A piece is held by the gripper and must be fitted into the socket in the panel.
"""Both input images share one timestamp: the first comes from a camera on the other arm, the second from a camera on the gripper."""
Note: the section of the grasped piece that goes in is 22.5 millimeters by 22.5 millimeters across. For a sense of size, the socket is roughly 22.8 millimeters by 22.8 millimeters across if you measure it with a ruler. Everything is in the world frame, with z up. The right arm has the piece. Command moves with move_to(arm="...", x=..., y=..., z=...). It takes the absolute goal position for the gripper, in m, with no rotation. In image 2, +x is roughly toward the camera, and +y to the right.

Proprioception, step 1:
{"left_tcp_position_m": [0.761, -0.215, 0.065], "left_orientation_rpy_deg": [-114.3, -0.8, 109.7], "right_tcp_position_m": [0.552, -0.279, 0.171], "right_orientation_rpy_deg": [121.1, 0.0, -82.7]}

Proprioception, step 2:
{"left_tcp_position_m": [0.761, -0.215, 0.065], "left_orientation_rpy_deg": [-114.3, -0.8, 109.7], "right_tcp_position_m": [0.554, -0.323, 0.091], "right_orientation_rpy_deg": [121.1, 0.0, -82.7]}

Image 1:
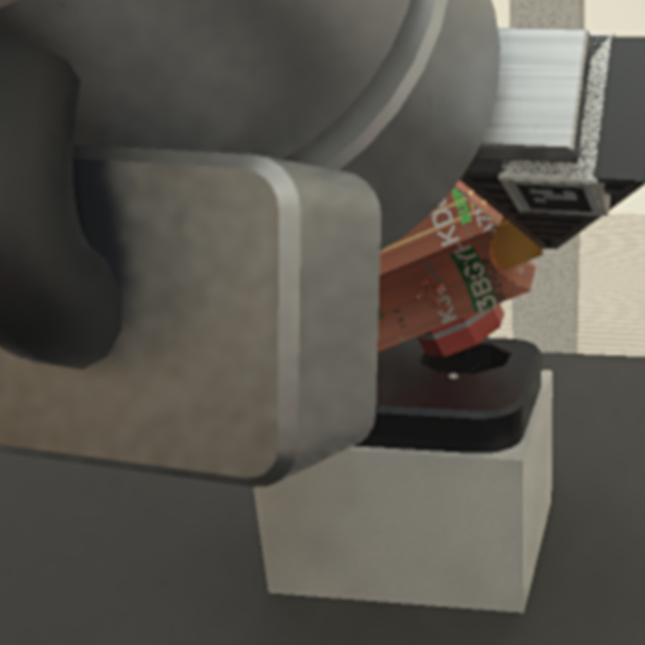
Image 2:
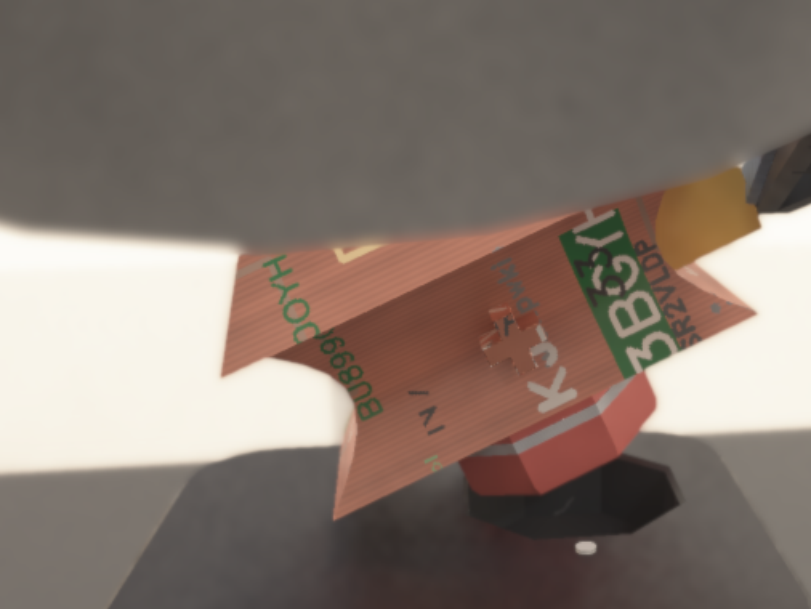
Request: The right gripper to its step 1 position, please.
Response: move_to(arm="right", x=0.552, y=-0.279, z=0.171)

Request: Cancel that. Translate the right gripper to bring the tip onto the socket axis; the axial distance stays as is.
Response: move_to(arm="right", x=0.558, y=-0.322, z=0.091)

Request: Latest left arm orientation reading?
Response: [-114.3, -0.8, 109.7]

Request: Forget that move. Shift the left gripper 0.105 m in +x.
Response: move_to(arm="left", x=0.866, y=-0.215, z=0.065)
